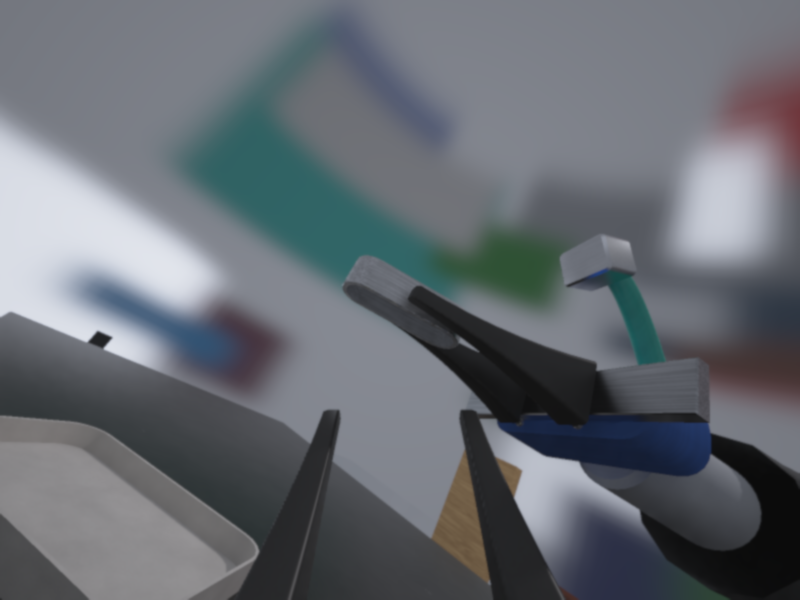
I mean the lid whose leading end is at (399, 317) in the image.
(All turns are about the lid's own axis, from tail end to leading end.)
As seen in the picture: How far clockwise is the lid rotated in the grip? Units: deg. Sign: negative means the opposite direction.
-4

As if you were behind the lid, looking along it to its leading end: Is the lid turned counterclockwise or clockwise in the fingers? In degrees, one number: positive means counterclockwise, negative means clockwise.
-4

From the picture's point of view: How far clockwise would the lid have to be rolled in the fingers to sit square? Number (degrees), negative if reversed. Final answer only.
4
